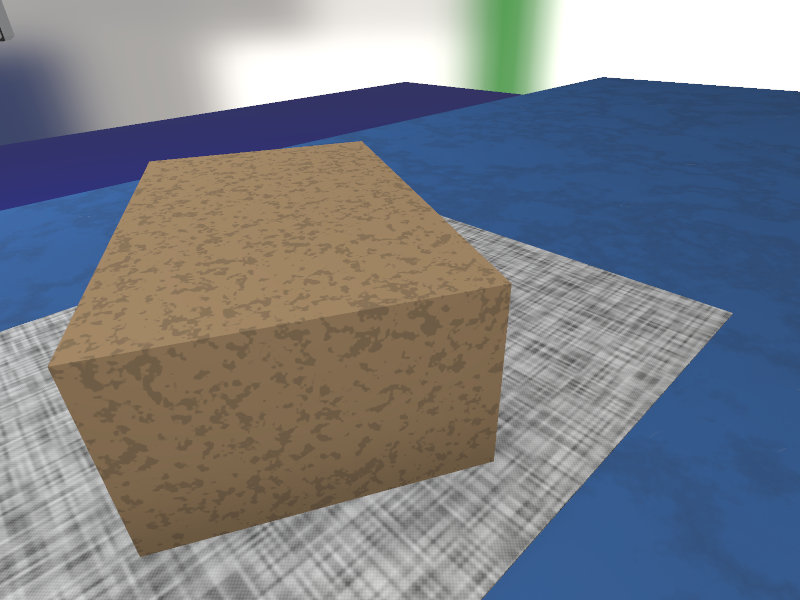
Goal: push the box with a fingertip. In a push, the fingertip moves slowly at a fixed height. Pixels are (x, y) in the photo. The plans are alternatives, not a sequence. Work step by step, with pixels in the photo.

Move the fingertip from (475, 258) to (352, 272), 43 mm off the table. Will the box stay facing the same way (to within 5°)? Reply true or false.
Center of mass: (287, 281)
Looking along the push, its line passes 4 mm left of the center of mass.
That leaves almost no lever to turn it.
Answer: true

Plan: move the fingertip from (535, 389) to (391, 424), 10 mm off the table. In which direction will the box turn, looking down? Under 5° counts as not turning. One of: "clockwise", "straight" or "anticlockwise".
Center of mass: (287, 281)
Looking along the push, its line passes 81 mm left of the center of mass.
Pushing on the left turns it clockwise.
Answer: clockwise

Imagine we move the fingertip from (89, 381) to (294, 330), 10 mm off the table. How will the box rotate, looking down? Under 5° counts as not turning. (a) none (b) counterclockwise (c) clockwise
Center of mass: (287, 281)
Looking along the push, its line passes 1 mm left of the center of mass.
That leaves almost no lever to turn it.
Answer: a

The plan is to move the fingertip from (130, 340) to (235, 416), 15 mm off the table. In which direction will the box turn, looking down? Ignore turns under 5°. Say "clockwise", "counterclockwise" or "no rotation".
Center of mass: (287, 281)
Looking along the push, its line passes 60 mm right of the center of mass.
Pushing on the right turns it counterclockwise.
Answer: counterclockwise

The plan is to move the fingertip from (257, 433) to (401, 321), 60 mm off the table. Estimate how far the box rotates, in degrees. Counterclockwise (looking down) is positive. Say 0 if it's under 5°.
Center of mass: (287, 281)
Looking along the push, its line passes 87 mm right of the center of mass.
Pushing on the right turns it counterclockwise.
Answer: 17

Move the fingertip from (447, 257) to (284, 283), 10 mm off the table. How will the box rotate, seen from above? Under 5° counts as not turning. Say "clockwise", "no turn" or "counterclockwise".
Center of mass: (287, 281)
Looking along the push, its line passes 56 mm right of the center of mass.
Pushing on the right turns it counterclockwise.
Answer: counterclockwise

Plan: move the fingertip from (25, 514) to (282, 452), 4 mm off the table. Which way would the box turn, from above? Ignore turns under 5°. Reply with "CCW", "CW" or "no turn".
Center of mass: (287, 281)
Looking along the push, its line passes 77 mm right of the center of mass.
Pushing on the right turns it counterclockwise.
Answer: CCW

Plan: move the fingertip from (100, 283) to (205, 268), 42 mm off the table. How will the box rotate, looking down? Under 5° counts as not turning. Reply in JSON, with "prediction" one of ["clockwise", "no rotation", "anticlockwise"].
Center of mass: (287, 281)
Looking along the push, its line passes 26 mm left of the center of mass.
Pushing on the left turns it clockwise.
Answer: {"prediction": "clockwise"}
